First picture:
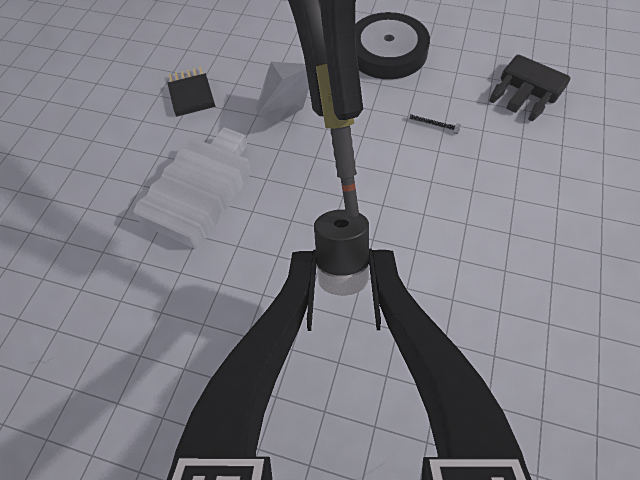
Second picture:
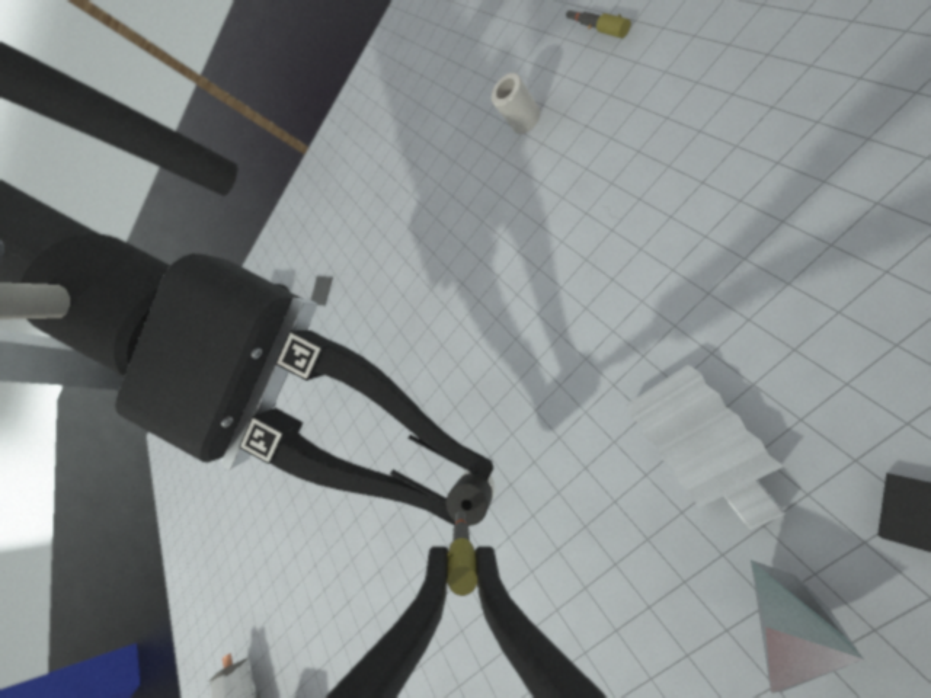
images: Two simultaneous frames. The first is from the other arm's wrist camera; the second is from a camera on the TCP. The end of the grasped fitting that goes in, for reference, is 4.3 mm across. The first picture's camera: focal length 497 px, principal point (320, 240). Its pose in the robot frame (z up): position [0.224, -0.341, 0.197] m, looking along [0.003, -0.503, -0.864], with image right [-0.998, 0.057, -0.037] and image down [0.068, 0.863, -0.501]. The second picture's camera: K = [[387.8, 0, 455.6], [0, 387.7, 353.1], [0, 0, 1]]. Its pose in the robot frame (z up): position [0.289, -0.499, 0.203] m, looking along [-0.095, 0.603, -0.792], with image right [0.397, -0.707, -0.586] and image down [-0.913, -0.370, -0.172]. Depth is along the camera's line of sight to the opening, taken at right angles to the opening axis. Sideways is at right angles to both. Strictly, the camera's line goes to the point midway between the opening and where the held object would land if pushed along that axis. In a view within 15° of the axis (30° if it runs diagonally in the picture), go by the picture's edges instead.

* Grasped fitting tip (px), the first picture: (352, 215)
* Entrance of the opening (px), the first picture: (341, 223)
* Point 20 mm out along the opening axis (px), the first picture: (339, 168)
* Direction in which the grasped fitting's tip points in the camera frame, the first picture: [0.16, 0.91, 0.38]
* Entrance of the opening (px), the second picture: (466, 505)
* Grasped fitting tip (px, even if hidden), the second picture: (460, 515)
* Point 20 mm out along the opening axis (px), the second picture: (455, 525)
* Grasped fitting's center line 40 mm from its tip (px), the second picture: (462, 568)
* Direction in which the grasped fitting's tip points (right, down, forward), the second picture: [0.00, 0.00, 1.00]
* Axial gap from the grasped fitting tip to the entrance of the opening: 3 mm
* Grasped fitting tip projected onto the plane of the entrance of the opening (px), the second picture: (462, 512)
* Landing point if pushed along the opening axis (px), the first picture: (352, 223)

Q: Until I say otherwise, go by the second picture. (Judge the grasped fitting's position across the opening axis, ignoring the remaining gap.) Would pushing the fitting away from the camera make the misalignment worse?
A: Yes

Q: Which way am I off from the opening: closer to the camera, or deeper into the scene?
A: Deeper into the scene.

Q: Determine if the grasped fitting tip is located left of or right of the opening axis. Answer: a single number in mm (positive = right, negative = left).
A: 0

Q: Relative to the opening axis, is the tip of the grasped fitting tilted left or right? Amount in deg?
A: Left, 12.1°

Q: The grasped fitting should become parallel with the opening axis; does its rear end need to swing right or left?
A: Left

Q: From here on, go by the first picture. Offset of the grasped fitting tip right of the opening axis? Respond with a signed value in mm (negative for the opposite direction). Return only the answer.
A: 4

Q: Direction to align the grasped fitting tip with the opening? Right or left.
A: Left
